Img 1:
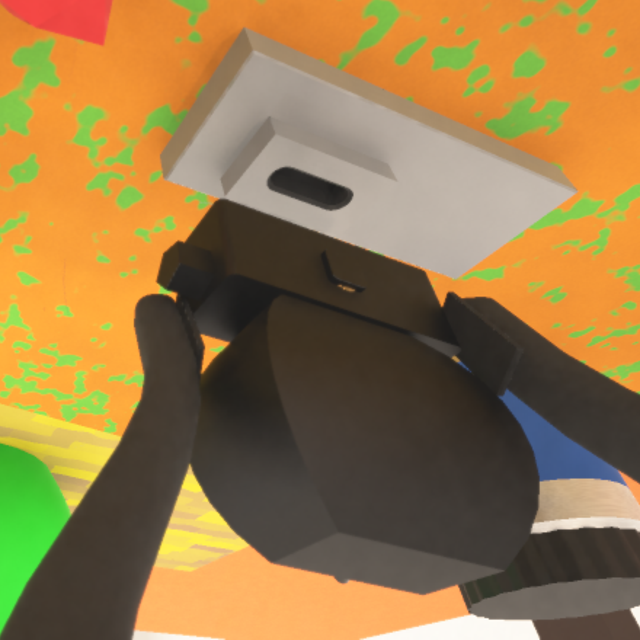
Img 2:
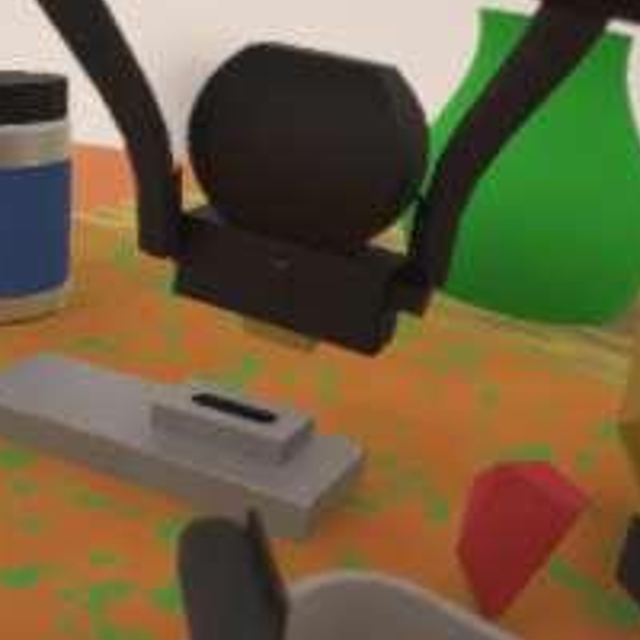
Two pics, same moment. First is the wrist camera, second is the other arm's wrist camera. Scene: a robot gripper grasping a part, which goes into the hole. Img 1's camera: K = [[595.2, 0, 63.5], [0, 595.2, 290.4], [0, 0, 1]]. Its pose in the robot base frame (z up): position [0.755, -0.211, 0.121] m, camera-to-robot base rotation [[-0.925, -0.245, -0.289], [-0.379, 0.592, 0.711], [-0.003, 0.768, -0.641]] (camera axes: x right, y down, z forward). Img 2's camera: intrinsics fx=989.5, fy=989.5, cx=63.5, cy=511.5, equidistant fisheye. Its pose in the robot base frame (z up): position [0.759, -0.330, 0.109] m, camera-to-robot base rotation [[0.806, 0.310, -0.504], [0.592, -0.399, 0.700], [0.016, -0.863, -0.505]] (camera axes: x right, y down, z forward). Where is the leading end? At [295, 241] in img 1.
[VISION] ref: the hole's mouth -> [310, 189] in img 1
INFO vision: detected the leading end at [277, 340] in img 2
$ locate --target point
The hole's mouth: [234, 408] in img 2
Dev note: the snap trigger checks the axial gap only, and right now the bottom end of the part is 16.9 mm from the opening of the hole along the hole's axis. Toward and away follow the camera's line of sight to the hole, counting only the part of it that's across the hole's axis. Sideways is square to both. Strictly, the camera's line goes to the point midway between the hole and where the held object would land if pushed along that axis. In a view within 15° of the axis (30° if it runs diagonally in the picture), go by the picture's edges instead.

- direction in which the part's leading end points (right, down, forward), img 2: [-0.07, 0.84, 0.54]
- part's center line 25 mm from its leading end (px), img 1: [324, 346]

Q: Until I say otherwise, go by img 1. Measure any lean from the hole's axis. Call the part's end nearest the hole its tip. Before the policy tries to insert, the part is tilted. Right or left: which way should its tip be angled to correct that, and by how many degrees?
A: Left, 2 degrees

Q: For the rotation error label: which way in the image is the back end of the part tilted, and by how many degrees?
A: Left, 2°
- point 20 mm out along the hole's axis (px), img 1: [337, 258]
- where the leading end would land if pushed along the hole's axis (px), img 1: [275, 183]
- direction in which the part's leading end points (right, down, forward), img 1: [0.07, -0.75, 0.66]
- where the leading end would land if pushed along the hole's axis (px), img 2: [269, 415]

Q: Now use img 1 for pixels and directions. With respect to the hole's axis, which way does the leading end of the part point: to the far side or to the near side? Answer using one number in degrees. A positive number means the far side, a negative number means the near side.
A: +3

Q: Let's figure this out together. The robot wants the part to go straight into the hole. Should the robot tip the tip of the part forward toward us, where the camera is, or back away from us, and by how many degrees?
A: Forward toward us, 3 degrees.

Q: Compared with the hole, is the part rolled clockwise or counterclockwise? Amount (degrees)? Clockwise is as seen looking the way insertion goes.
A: counterclockwise, 2 deg

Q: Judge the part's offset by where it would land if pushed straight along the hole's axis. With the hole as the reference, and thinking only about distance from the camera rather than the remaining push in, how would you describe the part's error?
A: Closer to the camera than the target
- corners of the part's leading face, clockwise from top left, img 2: [241, 332], [248, 327], [314, 349], [308, 354]

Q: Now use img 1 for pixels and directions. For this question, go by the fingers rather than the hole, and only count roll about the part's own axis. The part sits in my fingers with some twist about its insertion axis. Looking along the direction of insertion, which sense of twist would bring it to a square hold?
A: Counterclockwise
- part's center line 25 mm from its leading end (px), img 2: [297, 224]
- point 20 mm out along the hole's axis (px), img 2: [242, 319]

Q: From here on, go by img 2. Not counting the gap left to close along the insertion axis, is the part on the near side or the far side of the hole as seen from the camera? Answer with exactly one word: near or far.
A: near

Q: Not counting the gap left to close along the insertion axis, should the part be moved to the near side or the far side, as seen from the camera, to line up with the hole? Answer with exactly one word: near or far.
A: far
